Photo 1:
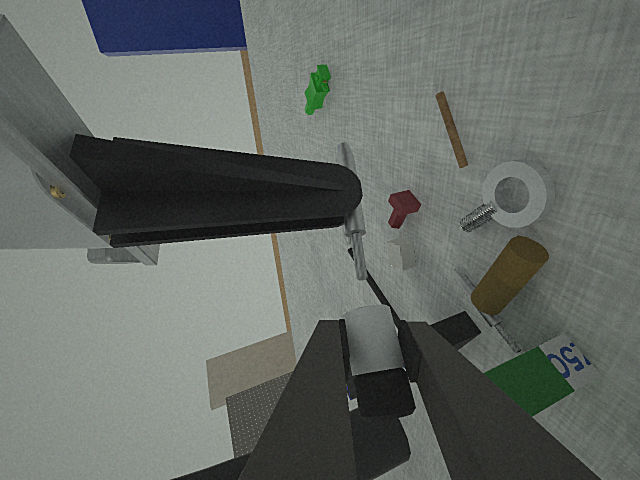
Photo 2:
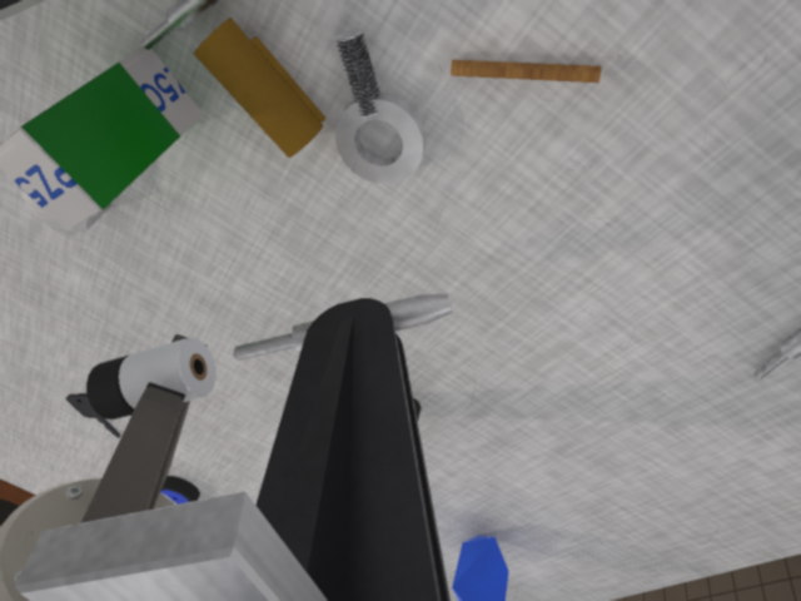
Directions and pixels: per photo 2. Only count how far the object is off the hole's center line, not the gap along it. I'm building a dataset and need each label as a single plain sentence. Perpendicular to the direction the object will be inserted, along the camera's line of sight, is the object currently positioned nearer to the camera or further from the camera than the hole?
It is positioned further from the camera.
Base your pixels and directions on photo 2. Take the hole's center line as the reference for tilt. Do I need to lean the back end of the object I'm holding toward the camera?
Yes.
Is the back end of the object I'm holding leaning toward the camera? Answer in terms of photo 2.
No.
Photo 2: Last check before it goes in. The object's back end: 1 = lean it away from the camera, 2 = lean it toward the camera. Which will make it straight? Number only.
2
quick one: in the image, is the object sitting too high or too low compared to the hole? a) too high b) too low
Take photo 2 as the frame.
a
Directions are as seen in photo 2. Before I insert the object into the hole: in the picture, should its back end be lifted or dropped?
Lifted
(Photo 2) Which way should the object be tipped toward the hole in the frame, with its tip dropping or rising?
dropping
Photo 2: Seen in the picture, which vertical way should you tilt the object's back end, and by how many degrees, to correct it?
Up, 2°
